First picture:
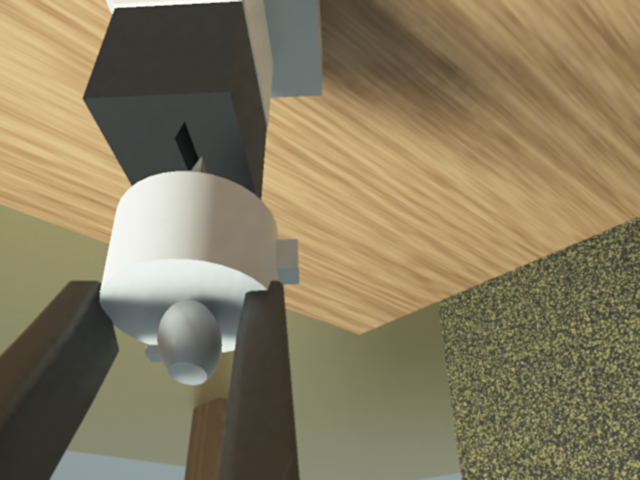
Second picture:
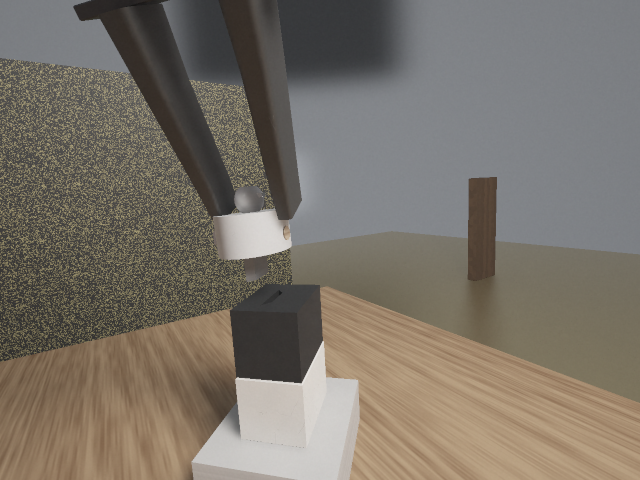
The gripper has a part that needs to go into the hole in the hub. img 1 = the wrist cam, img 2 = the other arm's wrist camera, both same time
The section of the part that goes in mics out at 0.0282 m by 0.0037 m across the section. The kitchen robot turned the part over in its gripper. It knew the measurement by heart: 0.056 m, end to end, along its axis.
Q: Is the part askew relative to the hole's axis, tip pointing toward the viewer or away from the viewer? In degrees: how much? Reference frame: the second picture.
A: 1° toward
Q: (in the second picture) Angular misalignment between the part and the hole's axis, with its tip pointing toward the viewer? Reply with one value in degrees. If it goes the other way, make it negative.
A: 1
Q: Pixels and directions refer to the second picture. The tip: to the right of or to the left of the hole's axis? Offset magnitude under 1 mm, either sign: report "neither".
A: Left
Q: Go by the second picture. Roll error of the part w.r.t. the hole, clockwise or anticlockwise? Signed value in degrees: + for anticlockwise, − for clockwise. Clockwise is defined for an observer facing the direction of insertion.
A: -3
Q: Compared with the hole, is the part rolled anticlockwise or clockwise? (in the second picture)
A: Clockwise
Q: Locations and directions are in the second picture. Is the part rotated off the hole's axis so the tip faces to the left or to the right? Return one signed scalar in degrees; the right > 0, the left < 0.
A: 3
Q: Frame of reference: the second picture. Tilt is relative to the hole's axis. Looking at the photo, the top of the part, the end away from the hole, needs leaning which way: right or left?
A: right
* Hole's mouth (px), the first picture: (190, 158)
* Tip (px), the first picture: (204, 187)
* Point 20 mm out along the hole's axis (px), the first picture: (181, 209)
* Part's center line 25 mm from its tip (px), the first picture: (198, 260)
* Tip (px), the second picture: (260, 276)
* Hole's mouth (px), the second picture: (273, 297)
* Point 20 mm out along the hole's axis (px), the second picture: (271, 266)
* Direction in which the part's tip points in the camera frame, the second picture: [0.11, 0.98, 0.14]
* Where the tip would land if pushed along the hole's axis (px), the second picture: (261, 298)
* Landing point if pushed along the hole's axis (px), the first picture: (210, 150)
